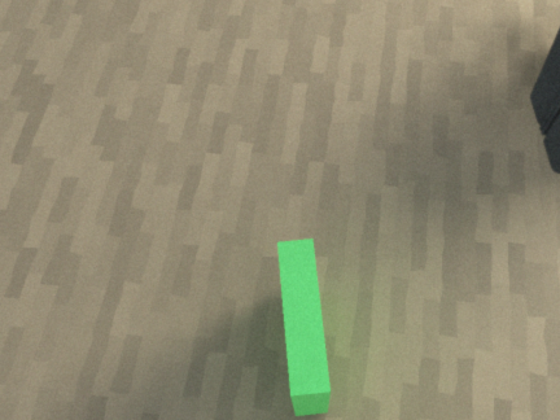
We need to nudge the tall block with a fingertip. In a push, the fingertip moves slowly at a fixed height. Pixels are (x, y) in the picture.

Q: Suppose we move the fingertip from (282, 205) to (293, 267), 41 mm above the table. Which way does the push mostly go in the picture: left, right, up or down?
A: down

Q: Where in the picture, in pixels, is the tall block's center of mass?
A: (303, 332)

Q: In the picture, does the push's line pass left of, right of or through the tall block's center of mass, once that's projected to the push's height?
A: Through it

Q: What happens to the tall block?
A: It slides along with almost no turn.
